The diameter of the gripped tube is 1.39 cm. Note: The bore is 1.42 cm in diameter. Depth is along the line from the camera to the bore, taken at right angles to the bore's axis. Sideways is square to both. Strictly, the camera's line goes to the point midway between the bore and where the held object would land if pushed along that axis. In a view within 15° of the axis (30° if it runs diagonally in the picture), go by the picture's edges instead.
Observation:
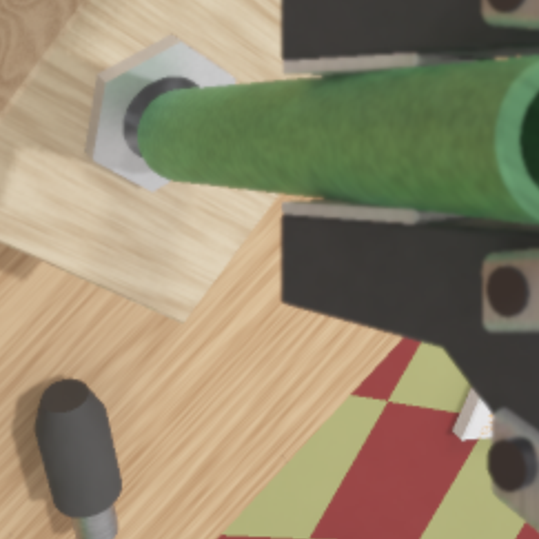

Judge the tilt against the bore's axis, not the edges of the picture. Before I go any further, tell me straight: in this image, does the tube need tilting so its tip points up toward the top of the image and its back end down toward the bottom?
Yes
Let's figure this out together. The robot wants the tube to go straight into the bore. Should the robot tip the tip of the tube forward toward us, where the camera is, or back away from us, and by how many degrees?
Forward toward us, 25.5 degrees.
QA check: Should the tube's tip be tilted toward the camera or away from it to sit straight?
The tip should be tilted 25.5° toward the camera.
